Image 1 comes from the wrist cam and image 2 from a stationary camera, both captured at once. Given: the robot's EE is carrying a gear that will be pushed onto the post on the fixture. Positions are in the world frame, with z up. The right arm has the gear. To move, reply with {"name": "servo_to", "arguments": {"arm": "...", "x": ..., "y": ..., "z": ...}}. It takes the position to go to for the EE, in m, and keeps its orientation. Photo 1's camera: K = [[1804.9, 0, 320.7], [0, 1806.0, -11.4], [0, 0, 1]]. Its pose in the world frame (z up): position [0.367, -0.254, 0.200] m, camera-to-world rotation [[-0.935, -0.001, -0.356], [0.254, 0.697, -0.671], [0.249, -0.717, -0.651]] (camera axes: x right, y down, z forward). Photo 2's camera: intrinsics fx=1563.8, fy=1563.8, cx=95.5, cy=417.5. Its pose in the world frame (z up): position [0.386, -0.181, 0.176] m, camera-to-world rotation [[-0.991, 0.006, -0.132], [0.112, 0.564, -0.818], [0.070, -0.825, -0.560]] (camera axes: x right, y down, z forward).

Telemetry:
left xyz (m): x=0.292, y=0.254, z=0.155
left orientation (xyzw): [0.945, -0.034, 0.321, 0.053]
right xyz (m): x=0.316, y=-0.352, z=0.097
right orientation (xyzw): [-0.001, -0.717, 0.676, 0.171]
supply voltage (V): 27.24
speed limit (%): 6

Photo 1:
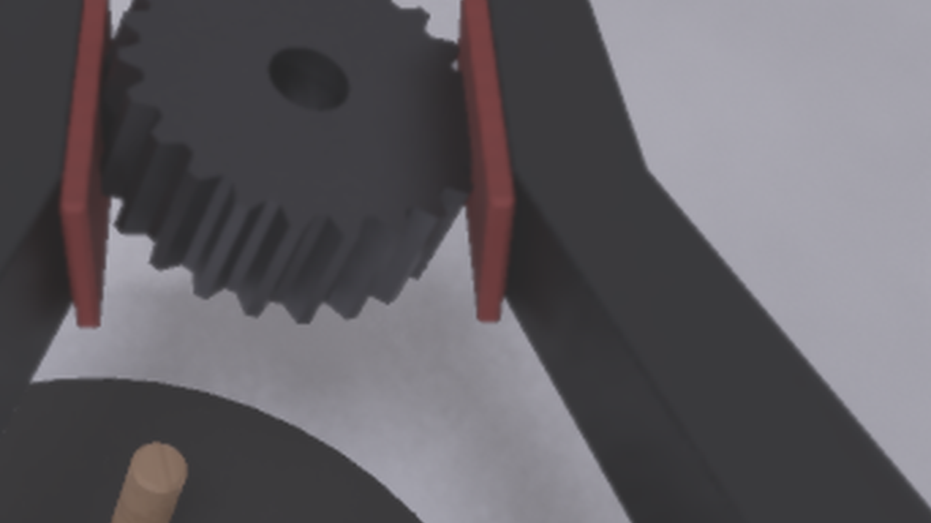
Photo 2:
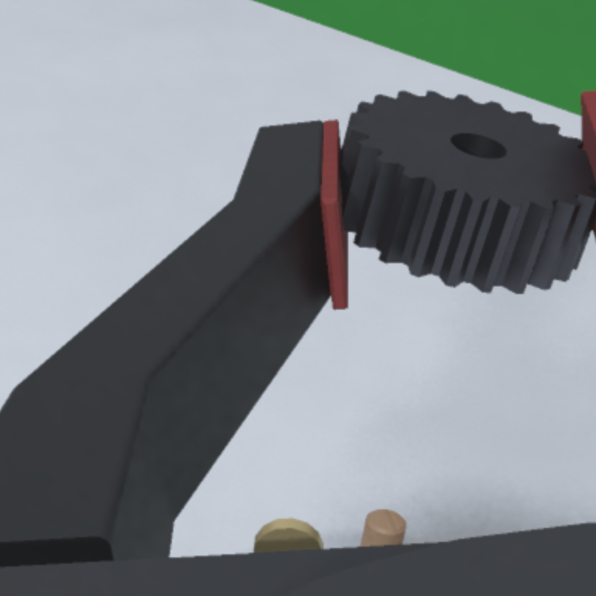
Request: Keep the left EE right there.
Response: {"name": "servo_to", "arguments": {"arm": "left", "x": 0.292, "y": 0.254, "z": 0.155}}
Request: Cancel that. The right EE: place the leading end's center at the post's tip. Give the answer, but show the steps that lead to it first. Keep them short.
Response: Now at x=0.316, y=-0.352, z=0.097
Move by x=0.000, y=0.000, z=-0.044
x: 0.316 + 0.000 = 0.316
y: -0.352 + 0.000 = -0.352
z: 0.097 - 0.044 = 0.053
Answer: {"name": "servo_to", "arguments": {"arm": "right", "x": 0.316, "y": -0.352, "z": 0.053}}
